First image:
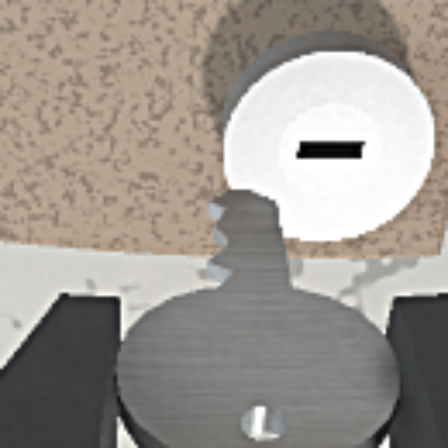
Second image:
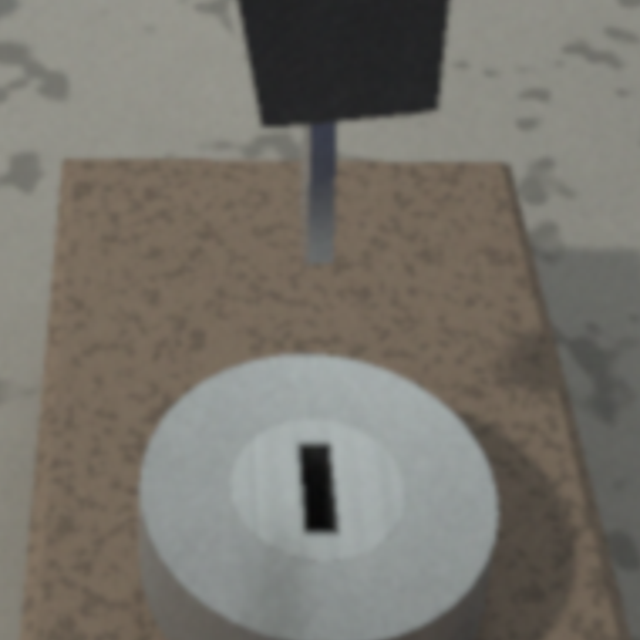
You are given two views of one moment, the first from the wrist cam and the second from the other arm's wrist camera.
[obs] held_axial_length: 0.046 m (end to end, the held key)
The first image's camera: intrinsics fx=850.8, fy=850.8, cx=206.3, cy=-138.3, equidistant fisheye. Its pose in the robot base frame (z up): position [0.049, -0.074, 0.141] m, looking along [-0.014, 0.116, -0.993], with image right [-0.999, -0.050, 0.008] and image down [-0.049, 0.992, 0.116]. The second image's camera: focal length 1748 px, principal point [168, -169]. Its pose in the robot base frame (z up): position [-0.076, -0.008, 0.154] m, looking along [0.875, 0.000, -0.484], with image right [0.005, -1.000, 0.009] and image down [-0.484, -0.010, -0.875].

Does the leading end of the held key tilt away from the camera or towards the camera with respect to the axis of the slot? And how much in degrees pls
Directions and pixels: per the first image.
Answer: 2° towards
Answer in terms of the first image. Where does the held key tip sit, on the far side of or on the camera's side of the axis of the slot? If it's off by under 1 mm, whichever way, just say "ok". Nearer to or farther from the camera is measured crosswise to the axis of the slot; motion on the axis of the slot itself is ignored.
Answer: camera's side
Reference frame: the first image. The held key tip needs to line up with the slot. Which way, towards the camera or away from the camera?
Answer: away
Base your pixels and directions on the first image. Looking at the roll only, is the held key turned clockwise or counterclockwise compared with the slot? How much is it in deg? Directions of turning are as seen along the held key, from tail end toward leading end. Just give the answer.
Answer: 1° counterclockwise
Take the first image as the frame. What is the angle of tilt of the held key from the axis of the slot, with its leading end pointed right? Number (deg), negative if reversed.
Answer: 0
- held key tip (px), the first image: [239, 196]
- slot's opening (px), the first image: [330, 150]
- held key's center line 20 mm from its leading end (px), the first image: [248, 291]
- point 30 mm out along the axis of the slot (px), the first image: [368, 266]
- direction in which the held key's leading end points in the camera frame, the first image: [-0.02, -0.15, 0.99]
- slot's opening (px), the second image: [317, 487]
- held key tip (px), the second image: [315, 253]
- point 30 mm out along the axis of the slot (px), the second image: [337, 218]
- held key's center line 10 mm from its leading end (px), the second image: [317, 165]
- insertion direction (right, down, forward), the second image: [-0.01, 0.87, 0.48]
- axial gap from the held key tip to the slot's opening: 14.0 mm
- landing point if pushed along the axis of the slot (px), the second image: [307, 368]
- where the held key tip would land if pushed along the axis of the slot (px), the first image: [235, 148]
